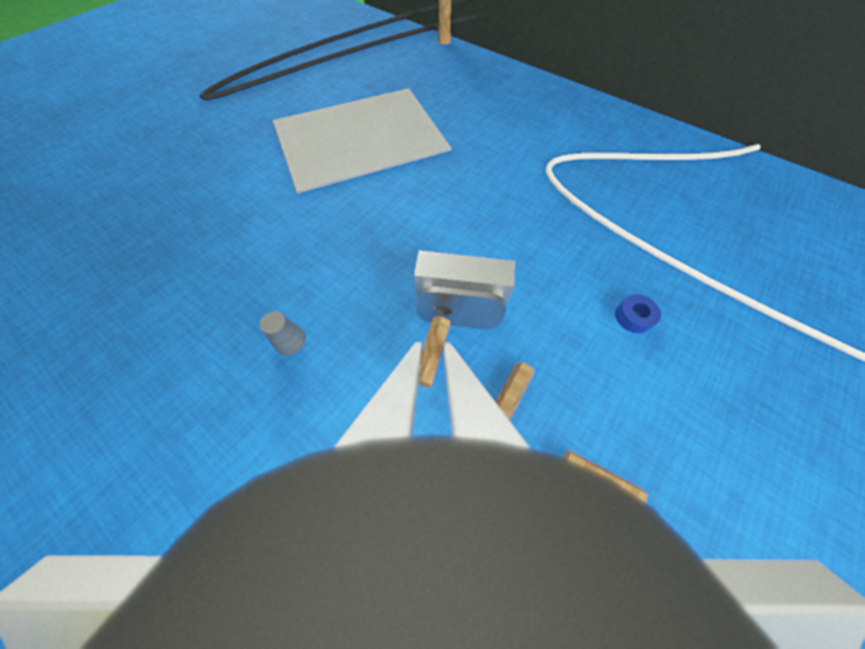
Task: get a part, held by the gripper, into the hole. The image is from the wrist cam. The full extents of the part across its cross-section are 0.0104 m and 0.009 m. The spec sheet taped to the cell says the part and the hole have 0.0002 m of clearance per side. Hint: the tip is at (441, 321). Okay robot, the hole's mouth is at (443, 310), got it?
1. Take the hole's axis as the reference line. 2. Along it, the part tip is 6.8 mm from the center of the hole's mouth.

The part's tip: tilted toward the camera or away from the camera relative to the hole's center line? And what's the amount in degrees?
Toward, 0.7°

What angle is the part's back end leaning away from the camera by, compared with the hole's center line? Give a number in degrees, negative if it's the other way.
0.7
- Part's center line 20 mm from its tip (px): (430, 356)
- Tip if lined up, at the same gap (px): (441, 322)

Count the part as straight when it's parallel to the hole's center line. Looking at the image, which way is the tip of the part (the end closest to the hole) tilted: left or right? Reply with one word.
right

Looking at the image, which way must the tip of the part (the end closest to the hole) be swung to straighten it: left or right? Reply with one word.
left
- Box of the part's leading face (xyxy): [433, 316, 450, 325]

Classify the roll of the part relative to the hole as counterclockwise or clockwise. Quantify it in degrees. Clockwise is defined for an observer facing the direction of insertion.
Unclear from this view: probably between 13.0° clockwise and 18.0° counterclockwise. A closer look or another angle would help.
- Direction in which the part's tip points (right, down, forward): [0.28, -0.86, 0.43]
